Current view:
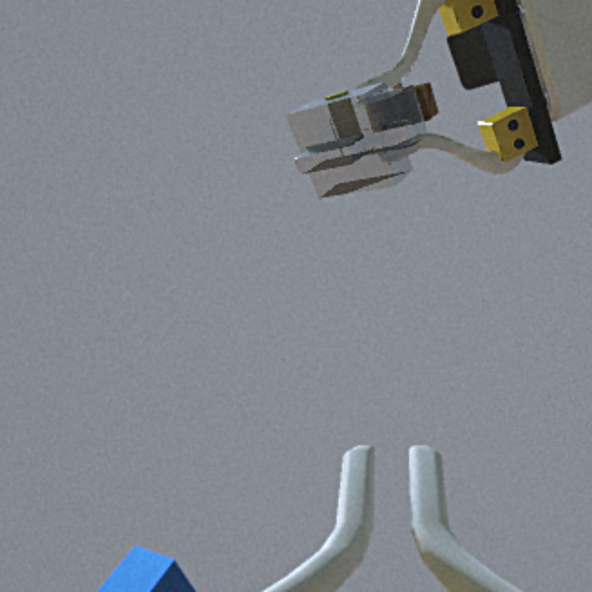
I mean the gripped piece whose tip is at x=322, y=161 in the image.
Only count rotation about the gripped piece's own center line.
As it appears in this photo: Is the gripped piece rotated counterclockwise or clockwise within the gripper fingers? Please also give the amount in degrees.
Clockwise, 5°
